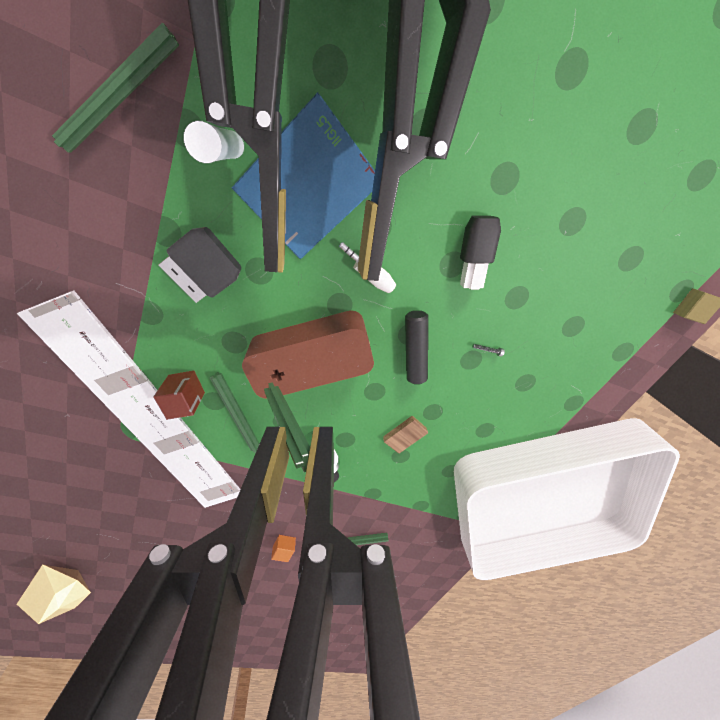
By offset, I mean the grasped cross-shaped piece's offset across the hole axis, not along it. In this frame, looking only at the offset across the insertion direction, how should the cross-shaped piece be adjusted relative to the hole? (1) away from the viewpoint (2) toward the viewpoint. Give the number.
1
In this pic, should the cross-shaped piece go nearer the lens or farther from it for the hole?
Farther
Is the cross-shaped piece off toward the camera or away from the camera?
toward the camera
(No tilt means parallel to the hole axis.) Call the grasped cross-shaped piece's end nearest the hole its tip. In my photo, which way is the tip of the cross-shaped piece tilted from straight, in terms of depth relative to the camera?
Away from the camera
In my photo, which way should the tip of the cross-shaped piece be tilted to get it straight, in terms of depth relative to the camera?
Toward the camera
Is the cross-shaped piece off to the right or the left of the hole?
It's off to the left.
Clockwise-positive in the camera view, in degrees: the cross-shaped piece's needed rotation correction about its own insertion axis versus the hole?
-15°
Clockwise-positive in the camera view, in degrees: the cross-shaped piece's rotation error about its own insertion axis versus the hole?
15°
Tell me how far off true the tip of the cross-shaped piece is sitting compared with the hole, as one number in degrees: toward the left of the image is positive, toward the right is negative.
15°
